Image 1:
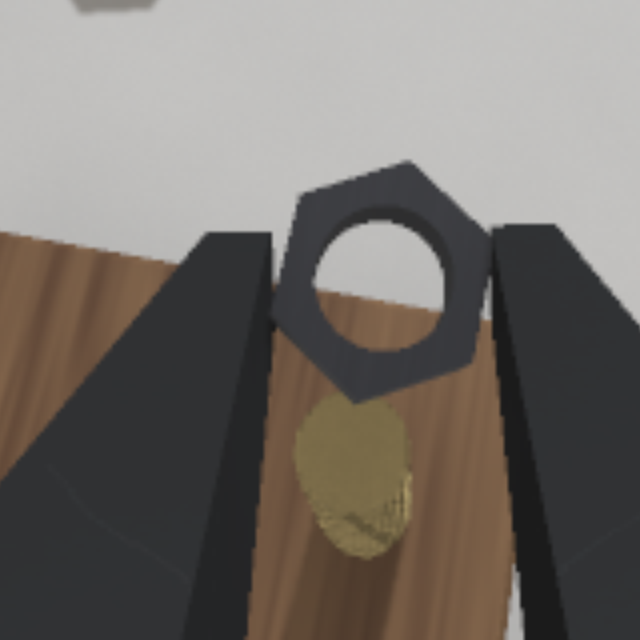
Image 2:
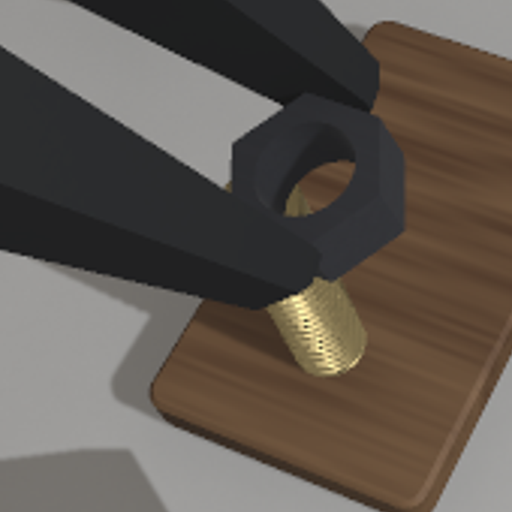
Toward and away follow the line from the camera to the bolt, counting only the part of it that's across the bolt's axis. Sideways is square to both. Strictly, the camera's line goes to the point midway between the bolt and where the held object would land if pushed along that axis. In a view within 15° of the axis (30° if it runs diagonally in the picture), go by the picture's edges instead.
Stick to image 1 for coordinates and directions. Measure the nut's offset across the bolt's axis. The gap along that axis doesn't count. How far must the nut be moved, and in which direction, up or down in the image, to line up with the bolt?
11.4 mm down
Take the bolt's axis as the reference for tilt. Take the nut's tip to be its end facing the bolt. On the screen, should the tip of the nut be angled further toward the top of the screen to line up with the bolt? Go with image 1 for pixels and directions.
No
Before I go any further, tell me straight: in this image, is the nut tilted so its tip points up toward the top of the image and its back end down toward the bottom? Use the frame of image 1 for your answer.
Yes
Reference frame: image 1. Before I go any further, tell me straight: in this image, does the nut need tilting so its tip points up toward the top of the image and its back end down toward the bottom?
No
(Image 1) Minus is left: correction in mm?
-2.4 mm
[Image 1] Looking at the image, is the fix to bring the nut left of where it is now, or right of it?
The fix is to bring it left.
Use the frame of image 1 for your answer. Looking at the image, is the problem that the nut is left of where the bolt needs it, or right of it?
It's right of it.
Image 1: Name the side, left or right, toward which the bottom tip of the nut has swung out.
left
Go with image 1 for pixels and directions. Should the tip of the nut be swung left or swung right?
It should be swung right.
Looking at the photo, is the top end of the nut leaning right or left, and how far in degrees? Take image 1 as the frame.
Right, 3.8°
